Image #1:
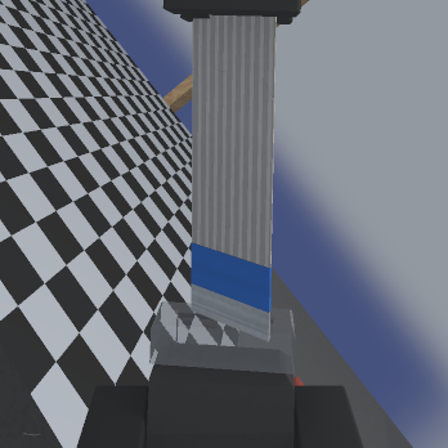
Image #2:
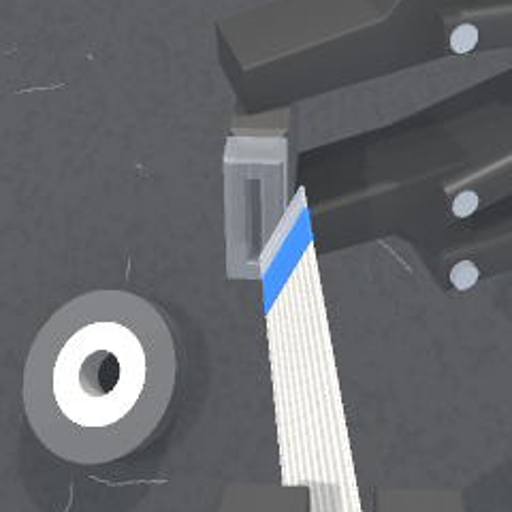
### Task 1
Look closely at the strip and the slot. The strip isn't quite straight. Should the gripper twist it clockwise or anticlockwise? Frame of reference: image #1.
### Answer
anticlockwise
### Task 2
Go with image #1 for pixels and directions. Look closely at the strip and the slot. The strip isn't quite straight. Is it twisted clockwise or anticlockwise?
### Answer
clockwise
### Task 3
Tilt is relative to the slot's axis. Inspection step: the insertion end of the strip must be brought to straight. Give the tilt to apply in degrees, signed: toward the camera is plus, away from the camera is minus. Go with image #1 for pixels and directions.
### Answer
10°
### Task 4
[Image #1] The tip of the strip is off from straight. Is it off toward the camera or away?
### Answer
away
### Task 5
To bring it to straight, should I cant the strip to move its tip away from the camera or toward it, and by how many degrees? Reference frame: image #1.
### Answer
Tip toward the camera, 10°
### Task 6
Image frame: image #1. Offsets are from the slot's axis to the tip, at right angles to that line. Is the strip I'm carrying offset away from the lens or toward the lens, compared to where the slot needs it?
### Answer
It's offset toward the lens.
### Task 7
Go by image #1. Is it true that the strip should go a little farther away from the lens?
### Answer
Yes
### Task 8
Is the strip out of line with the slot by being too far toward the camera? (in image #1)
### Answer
Yes
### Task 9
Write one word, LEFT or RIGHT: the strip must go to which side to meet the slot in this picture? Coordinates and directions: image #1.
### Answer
LEFT
